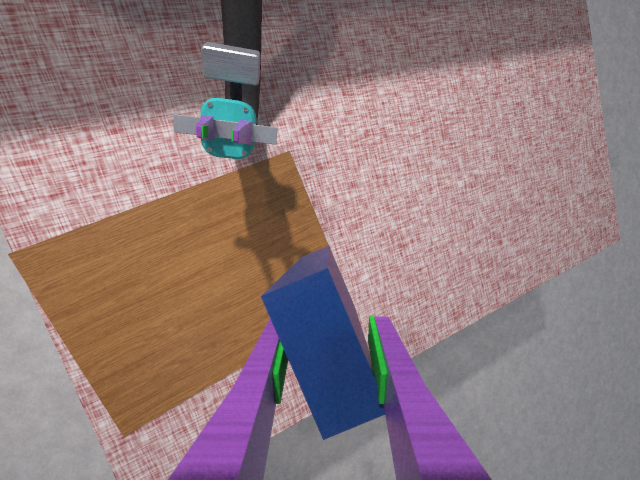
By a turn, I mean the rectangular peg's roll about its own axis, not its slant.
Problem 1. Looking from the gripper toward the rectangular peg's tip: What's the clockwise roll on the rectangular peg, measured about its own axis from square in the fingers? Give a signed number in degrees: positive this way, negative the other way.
-23
